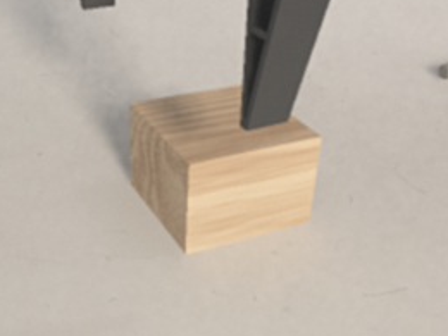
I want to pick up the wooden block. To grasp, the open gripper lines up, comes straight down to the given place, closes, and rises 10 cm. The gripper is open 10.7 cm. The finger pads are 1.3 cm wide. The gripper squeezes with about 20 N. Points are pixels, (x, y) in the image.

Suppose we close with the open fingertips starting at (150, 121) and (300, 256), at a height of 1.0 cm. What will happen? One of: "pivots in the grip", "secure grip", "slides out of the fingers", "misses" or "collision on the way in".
secure grip
